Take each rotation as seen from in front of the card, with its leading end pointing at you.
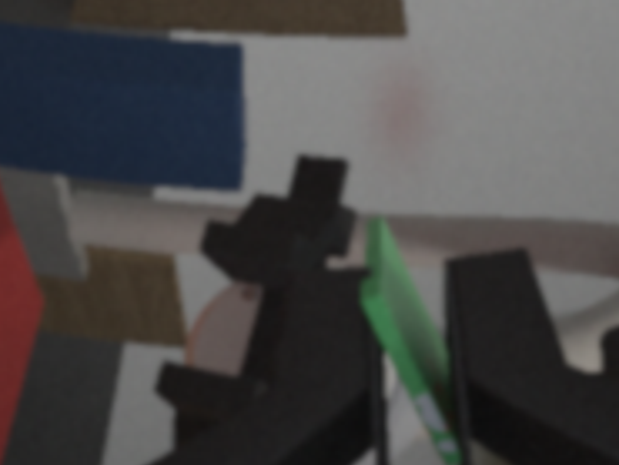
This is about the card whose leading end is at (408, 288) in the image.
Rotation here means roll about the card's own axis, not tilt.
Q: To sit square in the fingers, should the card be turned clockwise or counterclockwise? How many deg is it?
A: Counterclockwise, 18°
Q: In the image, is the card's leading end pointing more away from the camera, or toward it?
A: Away
